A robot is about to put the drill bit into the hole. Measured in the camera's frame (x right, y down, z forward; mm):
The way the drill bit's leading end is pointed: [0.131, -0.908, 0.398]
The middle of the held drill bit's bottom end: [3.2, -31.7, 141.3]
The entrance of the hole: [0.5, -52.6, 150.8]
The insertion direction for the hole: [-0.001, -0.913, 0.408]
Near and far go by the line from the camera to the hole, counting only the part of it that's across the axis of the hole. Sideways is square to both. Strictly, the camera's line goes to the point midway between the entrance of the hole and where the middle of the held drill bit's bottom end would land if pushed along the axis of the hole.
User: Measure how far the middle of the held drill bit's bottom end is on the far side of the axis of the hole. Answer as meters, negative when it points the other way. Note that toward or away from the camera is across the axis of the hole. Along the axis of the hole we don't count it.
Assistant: -0.0001
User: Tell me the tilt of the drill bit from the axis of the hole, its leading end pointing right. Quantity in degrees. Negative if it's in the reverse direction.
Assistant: +8
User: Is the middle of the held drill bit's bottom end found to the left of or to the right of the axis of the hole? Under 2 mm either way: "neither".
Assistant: Right
